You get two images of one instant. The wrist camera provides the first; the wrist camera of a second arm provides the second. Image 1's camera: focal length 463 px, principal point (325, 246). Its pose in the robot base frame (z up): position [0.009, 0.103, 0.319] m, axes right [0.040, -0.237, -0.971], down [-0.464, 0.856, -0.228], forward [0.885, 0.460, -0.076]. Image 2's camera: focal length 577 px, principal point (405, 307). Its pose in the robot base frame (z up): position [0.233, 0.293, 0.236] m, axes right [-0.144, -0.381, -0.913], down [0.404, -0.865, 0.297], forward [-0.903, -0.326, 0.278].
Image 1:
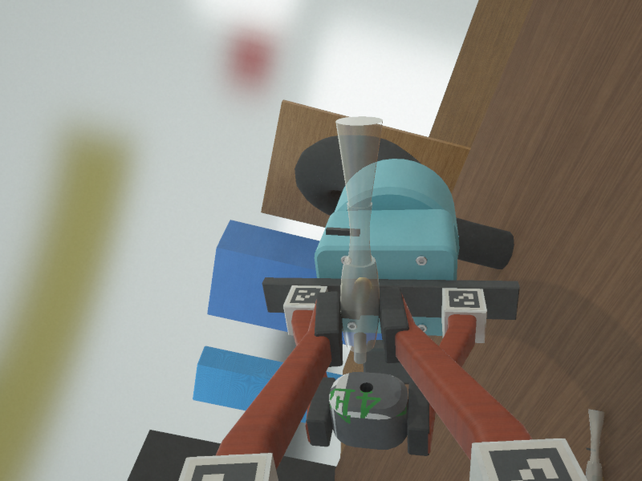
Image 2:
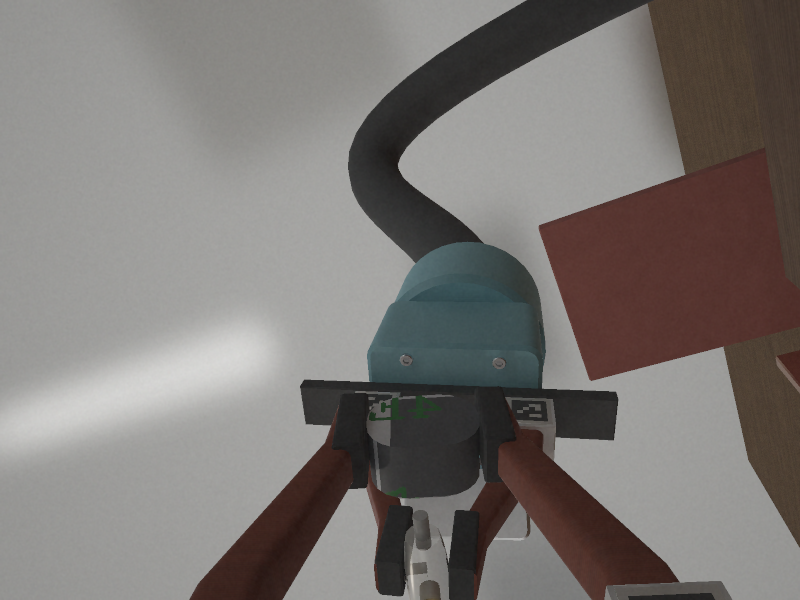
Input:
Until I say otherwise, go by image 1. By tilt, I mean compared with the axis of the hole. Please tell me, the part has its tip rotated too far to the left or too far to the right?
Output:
Too far to the left.
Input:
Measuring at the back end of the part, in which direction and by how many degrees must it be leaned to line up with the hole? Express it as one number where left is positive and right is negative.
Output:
+3.6°
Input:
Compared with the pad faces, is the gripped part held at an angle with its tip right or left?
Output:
left
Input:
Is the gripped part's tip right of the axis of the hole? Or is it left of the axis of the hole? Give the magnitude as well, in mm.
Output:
1.3 mm left
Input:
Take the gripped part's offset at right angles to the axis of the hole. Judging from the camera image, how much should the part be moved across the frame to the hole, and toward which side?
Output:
1.3 mm toward the right
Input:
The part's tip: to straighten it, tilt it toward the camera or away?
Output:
Away, by 1.8°.
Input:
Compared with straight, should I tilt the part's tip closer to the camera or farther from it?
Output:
Farther from the camera.
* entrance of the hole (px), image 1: (366, 387)
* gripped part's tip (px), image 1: (360, 360)
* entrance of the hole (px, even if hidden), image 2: (423, 477)
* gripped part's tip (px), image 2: (420, 515)
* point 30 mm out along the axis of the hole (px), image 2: (428, 569)
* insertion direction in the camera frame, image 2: [-0.06, -0.91, -0.40]
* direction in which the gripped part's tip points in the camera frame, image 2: [-0.11, -0.93, -0.36]
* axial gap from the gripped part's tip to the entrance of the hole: 11.9 mm
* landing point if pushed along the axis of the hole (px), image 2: (417, 476)
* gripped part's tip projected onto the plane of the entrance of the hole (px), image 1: (362, 387)
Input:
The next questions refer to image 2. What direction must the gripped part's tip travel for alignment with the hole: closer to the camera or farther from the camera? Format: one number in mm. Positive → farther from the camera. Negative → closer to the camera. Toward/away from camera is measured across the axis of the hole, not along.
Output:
-0.2
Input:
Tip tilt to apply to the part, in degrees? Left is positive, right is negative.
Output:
-3.2°
